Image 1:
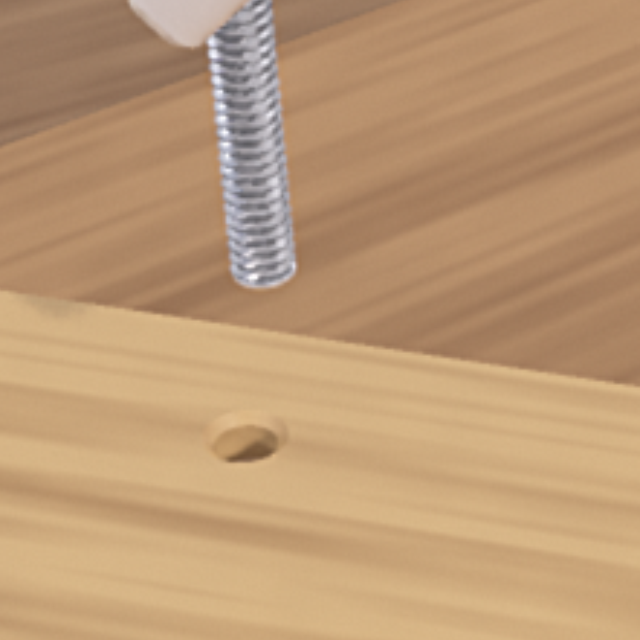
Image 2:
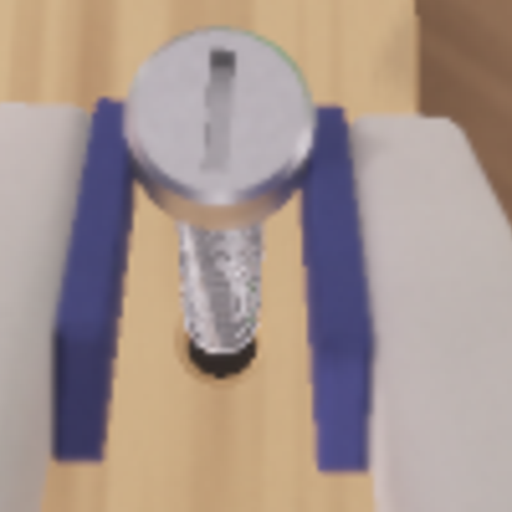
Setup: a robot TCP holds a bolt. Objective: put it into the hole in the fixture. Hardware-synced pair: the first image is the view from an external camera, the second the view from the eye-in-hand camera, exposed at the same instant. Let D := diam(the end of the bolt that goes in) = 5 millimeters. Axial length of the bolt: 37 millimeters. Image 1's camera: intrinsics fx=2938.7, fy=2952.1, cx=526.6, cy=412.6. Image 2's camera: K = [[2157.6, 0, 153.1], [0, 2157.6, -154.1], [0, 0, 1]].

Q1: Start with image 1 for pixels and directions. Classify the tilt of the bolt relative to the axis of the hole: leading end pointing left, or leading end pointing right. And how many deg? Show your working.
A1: Leading end at (263, 272)
20 mm back along its center line: (241, 41)
If it were straight, that would be at (242, 40)
The difference has a component of 0.7 px left
At about 13.95 px/mm, that's 0.7 / 13.95 = 0.1 mm
Its back end leans asin(0.1 / 20) = 0° that way
Final answer: 0 degrees
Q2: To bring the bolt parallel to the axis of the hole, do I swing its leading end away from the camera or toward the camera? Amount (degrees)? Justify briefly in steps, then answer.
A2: Leading end at (263, 272)
20 mm back along its center line: (241, 41)
If it were straight, that would be at (242, 40)
The difference has a component of 1.2 px toward the camera
At about 6.82 px/mm, that's 1.2 / 6.82 = 0.2 mm
Its back end leans asin(0.2 / 20) = 1° that way, so its leading end points away from the camera
Final answer: 1 degree toward
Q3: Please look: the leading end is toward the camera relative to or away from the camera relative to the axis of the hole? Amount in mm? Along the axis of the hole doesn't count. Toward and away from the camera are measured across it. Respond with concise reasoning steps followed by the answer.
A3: Image 1: leading end at (263, 272), hole at (245, 436)
Image 2: leading end at (221, 317), hole at (221, 339)
Let g be the gap along the axis, d the offset away from image 1's camera, and s the offset to the right in image 1
s ≈ 2.7 mm
In image 1 it looks 12.2 mm out along the axis: 0.8 g + 0.59 d = 12.2
In image 2 it looks -0.1 mm across the axis (right is positive): 0.91 d + 0.41 s = -0.1
Solving: g = 16.2 mm, d = -1.3 mm
Final answer: 1.3 mm toward
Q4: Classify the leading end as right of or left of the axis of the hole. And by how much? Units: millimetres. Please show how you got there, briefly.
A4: Leading end at (263, 272), hole at (245, 436)
Gap along the axis ≈ 16.1 mm
Pushed straight in, it lands at (279, 442)
Its miss has a component of 34.1 px right
Scale that way ≈ 12.65 px/mm
Offset = 34.1 / 12.65 = 2.7 mm
Final answer: 2.7 mm right
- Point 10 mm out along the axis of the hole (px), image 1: (234, 332)
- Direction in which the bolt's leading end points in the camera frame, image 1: [0.03, 0.80, 0.60]
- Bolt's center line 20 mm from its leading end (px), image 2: (220, 220)
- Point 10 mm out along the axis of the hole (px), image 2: (222, 299)
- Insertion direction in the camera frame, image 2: [0.02, 0.47, 0.88]
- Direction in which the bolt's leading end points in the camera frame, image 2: [0.03, 0.47, 0.88]
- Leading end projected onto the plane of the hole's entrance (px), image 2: (220, 380)
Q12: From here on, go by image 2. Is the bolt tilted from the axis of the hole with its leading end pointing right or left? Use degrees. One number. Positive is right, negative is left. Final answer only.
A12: +1
